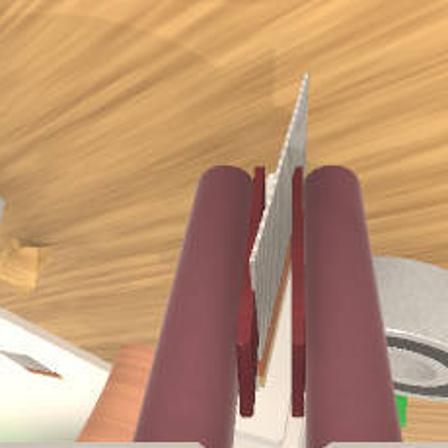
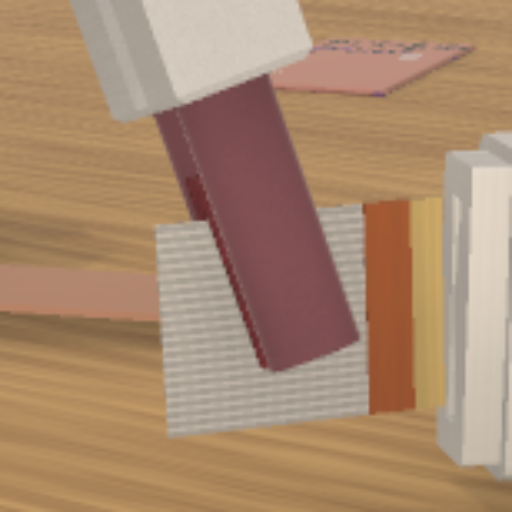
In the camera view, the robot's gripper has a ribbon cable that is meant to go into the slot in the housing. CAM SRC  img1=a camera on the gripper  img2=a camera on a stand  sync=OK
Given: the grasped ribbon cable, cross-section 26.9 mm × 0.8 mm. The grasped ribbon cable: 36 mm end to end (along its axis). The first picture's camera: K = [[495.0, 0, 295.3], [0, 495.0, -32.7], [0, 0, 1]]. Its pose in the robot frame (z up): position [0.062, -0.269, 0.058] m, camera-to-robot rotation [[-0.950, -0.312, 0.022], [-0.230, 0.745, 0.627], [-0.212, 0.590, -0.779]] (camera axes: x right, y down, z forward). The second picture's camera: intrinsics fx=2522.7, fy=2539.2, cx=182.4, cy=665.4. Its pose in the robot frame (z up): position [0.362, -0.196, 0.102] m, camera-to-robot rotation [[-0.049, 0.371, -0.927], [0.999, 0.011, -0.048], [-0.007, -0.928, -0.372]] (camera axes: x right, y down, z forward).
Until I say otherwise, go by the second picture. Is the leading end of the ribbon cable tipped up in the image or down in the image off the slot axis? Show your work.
Leading end at (442, 302)
30 mm back along its center line: (209, 328)
If it were straight, that would be at (209, 314)
The difference has a component of 13.2 px down in the image
At about 8.18 px/mm, that's 13.2 / 8.18 = 1.6 mm
Its tail end leans asin(1.6 / 30) = 3° that way, so its leading end points up in the image
Answer: up
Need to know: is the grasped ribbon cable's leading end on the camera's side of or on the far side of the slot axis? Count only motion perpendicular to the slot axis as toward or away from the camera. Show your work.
The second picture: leading end at (442, 302), slot at (453, 310)
The first picture: leading end at (284, 286), slot at (274, 281)
Let g be the gap along the axis, d the offset away from the second picture's camera, and s the offset downward in the second picture
s ≈ -1.1 mm
In the second picture it looks 1.4 mm out along the axis: 0.96 g + 0.29 d = 1.4
In the first picture it looks 1.6 mm across the axis (right is positive): 1.0 d + 0.07 s = 1.6
Solving: g = 1.0 mm, d = 1.7 mm
Answer: far side
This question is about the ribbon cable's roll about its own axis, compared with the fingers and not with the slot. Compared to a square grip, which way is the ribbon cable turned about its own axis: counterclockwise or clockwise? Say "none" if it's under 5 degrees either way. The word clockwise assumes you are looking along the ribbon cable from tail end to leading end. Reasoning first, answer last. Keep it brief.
Across its leading end, its midline runs from (440, 198) to (444, 402)
Square in the fingers, that would run from (434, 196) to (451, 406)
So it's rolled about 13° clockwise
Answer: clockwise
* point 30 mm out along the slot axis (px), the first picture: (268, 186)
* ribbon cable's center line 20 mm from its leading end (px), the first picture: (284, 220)
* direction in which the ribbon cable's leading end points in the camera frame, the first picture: [-0.01, 0.83, 0.56]
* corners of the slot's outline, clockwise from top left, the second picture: (455, 197), (459, 200), (452, 420), (448, 416)
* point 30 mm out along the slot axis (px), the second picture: (219, 323)
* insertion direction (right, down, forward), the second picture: [0.98, -0.08, 0.17]
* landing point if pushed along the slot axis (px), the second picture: (449, 301)
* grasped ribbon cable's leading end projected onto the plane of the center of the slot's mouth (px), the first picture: (284, 288)
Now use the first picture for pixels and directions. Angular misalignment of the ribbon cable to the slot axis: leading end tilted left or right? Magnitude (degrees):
1 degree left
